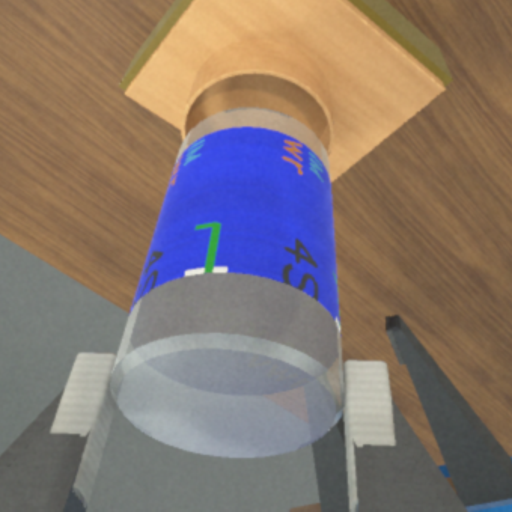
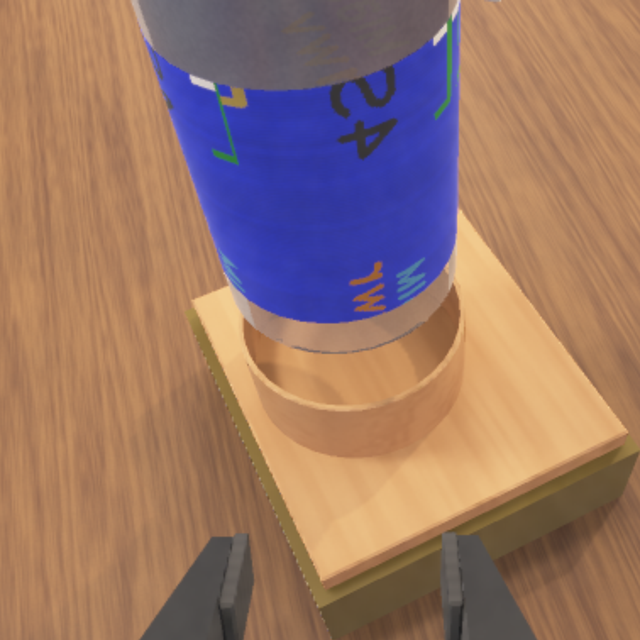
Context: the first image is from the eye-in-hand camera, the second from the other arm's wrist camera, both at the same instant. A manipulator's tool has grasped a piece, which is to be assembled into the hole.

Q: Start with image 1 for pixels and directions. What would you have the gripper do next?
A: It's lined up and straight, so guide it straight in.
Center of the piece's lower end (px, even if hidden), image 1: (254, 167)
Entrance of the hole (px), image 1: (257, 137)
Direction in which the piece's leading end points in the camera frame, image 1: [0.05, -0.61, 0.79]
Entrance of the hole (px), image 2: (351, 312)
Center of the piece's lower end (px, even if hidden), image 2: (343, 267)
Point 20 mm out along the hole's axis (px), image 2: (342, 257)
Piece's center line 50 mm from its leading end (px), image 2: (312, 74)
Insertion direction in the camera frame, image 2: [0.05, 0.53, 0.85]
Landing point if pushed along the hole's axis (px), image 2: (350, 313)
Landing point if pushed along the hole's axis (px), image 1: (257, 137)

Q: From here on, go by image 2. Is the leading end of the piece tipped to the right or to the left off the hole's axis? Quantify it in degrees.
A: 0°
